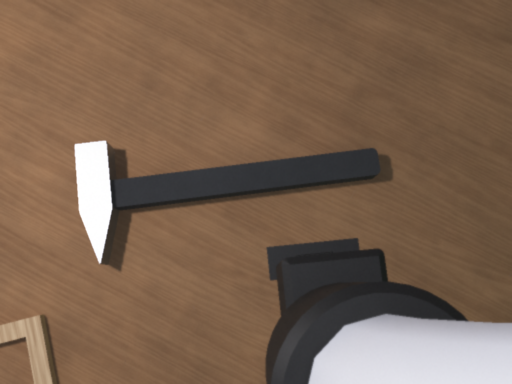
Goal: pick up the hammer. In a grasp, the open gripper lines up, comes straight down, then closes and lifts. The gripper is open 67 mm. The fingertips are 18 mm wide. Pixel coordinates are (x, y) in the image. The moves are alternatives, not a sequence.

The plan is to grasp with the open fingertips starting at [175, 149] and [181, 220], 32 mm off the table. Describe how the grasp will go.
The fingers miss it, and close on air.

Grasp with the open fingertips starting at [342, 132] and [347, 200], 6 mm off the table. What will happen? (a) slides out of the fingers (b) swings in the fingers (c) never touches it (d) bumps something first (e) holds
b

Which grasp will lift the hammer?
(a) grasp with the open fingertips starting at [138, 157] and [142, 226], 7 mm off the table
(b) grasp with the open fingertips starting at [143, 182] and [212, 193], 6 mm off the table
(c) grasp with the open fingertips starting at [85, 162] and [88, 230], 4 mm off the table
(a)
